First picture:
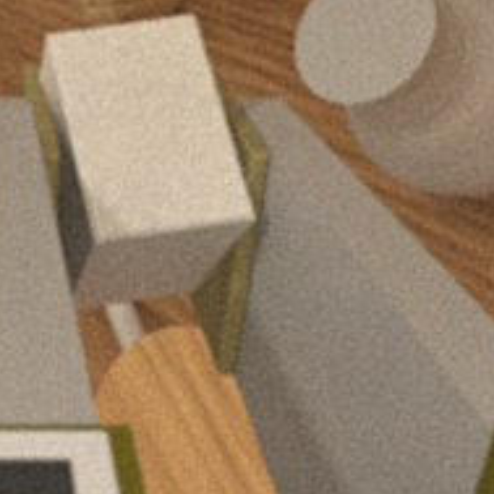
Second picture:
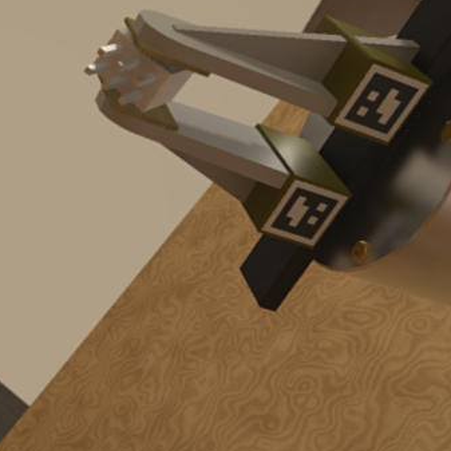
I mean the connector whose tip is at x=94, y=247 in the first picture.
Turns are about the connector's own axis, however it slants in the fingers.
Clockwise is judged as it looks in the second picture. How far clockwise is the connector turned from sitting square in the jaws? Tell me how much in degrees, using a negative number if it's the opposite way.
+9
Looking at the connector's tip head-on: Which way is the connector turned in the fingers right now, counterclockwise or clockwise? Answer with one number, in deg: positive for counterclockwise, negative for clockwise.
-9
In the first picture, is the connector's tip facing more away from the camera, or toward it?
away
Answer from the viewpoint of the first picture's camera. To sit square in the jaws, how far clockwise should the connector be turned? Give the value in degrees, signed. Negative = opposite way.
+9
